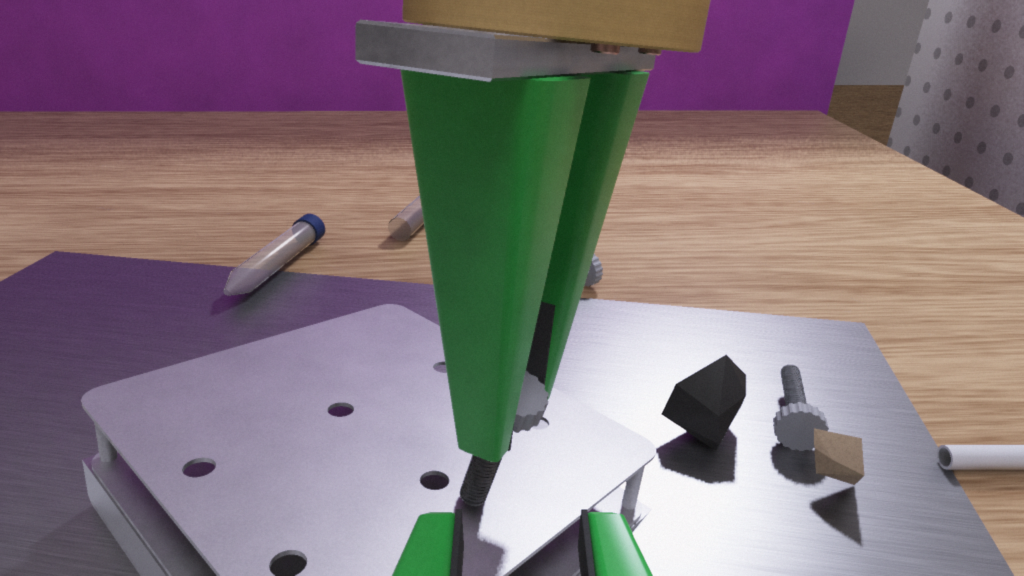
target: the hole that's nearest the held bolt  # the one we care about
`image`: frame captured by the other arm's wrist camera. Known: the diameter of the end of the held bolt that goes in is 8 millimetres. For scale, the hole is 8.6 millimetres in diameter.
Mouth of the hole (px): (434, 480)
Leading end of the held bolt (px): (472, 495)
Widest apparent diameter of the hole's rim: 30 px
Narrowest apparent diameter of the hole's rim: 19 px
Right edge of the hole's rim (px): (449, 481)
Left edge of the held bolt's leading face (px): (459, 492)
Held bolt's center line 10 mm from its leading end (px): (481, 470)
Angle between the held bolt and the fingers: 14°
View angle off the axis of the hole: 51°
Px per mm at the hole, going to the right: 3.5
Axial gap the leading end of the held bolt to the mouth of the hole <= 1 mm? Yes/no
Yes
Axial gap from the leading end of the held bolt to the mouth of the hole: 1 mm
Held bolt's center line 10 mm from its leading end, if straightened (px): (475, 466)
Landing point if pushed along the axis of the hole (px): (472, 498)
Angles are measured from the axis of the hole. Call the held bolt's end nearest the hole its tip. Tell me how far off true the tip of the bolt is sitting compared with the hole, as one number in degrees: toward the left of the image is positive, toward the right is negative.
10°
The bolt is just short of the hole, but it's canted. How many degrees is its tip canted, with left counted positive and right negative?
+10°
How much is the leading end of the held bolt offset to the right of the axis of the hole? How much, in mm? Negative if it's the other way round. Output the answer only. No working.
11
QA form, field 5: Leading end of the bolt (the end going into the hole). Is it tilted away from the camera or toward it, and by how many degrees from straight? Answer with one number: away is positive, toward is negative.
9°
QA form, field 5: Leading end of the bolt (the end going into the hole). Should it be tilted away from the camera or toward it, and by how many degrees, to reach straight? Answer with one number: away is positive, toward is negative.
-9°
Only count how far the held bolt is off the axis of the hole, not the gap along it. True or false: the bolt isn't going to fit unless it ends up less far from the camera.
False
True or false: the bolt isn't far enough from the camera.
True
